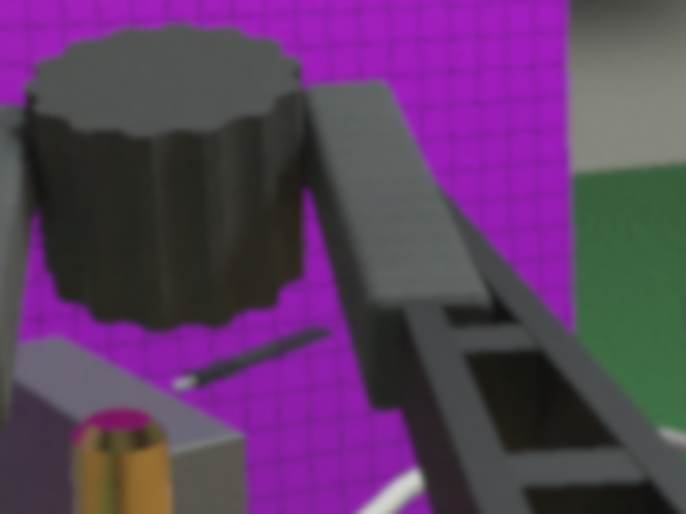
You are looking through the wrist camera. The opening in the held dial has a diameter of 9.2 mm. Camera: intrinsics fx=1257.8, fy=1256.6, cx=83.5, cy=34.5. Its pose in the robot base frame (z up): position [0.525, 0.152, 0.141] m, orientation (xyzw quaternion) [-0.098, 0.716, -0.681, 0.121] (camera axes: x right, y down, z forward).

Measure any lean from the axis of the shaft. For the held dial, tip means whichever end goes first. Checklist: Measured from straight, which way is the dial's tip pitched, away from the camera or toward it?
The tip is pitched 19° away from the camera.

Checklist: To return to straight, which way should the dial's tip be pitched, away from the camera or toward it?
The tip should be pitched 19° toward the camera.

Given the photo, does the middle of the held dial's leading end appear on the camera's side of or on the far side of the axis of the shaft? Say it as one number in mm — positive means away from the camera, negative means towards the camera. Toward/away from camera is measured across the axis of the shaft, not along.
5.7

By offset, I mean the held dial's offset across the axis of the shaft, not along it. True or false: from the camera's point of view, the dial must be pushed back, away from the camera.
False

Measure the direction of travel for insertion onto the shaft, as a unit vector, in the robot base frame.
[0.00, 0.00, -1.00]

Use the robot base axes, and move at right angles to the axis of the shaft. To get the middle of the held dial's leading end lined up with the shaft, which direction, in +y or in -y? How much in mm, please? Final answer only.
+y, 7.0 mm

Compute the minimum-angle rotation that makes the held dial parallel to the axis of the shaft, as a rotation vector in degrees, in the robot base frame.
[19, 3, 0]

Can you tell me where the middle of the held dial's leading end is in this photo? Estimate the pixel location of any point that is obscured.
[174, 256]

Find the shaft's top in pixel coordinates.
[119, 419]

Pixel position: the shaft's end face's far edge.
[119, 407]

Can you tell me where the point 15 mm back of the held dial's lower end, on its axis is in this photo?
[165, 113]

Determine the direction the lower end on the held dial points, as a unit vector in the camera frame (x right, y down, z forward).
[0.09, 0.93, 0.37]

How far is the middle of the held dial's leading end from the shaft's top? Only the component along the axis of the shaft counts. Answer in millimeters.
13.5 mm

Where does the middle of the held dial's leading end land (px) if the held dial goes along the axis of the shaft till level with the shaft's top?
[180, 396]

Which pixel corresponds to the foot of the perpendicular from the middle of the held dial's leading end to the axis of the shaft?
[113, 272]
